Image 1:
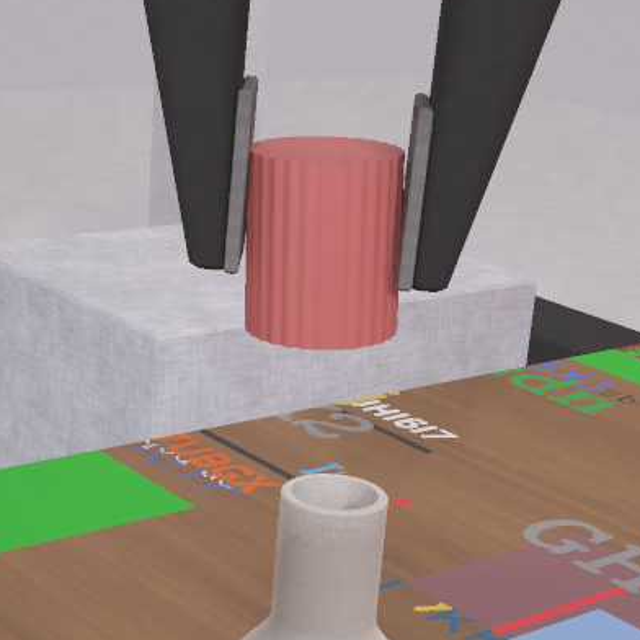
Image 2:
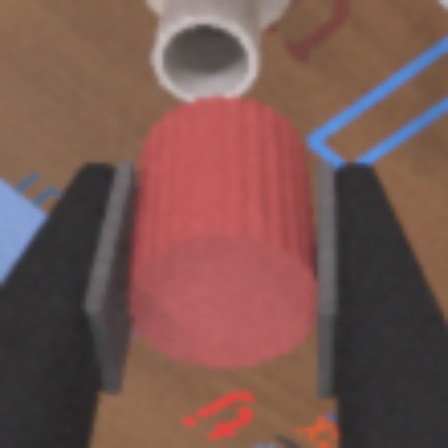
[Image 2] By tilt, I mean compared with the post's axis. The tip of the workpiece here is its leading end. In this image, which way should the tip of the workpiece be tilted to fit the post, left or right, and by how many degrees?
Right, 3 degrees

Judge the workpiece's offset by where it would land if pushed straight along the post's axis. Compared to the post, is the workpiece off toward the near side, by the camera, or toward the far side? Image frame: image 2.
Toward the near side, 1.0 mm.

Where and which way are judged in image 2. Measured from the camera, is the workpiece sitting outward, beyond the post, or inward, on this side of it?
Inward

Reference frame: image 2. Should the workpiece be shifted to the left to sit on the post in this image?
Yes
